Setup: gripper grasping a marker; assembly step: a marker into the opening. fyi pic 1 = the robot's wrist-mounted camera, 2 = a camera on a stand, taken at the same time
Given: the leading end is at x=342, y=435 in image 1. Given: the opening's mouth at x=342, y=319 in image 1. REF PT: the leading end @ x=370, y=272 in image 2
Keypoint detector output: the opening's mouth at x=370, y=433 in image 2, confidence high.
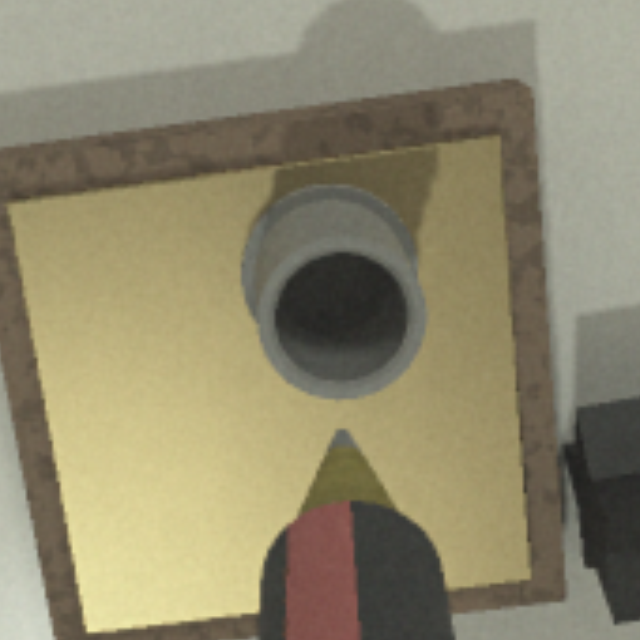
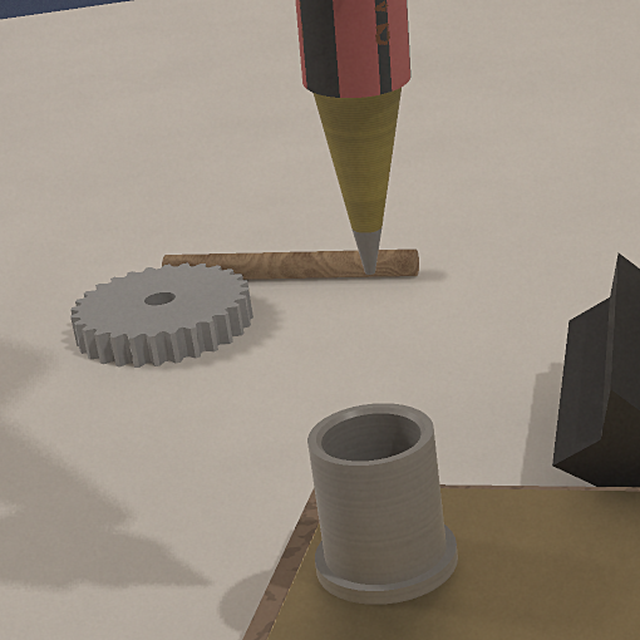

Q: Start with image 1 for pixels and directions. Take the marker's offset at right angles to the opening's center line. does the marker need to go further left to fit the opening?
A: no

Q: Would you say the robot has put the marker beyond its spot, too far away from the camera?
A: Yes

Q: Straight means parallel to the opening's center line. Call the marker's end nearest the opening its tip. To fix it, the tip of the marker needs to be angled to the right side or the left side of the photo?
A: It needs to be angled to the left side.

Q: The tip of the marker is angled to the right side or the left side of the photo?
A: It is angled to the right side.

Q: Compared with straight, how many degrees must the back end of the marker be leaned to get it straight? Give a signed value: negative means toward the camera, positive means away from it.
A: -3.2°

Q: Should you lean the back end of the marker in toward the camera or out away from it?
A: toward
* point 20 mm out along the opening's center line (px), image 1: x=353, y=361
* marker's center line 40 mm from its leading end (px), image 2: x=355, y=55
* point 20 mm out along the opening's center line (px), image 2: x=358, y=338
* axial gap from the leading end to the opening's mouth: 34.5 mm
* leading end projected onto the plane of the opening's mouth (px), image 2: x=390, y=441
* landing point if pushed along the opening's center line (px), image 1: x=324, y=352

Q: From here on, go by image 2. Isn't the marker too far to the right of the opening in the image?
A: Yes

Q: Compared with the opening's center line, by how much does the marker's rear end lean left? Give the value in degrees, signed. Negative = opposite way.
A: -2.7

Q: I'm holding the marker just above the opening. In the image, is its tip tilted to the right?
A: No
